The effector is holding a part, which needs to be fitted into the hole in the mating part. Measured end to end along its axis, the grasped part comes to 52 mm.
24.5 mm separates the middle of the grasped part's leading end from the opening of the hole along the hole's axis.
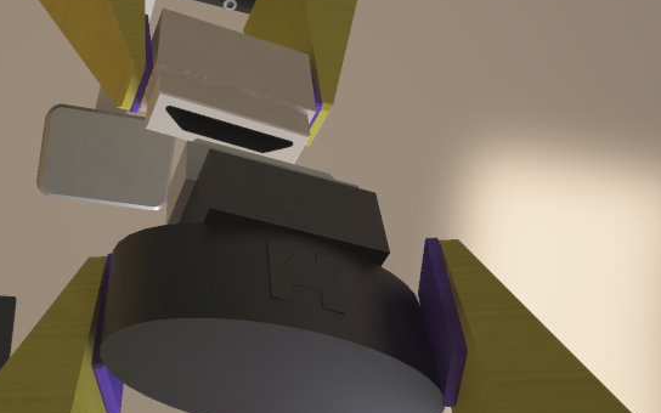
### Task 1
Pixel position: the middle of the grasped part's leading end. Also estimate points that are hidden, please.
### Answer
(260, 163)
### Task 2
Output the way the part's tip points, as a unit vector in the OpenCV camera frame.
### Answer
[0.01, -0.65, 0.76]
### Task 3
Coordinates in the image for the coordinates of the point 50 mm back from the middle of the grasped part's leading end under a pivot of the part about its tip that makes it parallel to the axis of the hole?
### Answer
(270, 377)
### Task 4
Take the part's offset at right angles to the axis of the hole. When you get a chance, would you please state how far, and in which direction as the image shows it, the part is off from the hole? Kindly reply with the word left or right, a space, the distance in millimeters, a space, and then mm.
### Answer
right 6.9 mm
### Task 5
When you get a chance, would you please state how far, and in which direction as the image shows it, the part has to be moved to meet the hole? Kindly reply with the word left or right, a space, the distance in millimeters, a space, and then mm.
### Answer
left 6.9 mm
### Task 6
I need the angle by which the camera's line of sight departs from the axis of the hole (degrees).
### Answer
38°
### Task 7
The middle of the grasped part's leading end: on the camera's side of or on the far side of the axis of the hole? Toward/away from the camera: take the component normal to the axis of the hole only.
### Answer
Camera's side
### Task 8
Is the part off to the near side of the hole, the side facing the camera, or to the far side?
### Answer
near
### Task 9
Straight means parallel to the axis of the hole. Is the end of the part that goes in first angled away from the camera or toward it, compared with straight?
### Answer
away
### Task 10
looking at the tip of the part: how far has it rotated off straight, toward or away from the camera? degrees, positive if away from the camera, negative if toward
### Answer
+2°
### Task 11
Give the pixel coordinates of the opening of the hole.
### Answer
(227, 132)
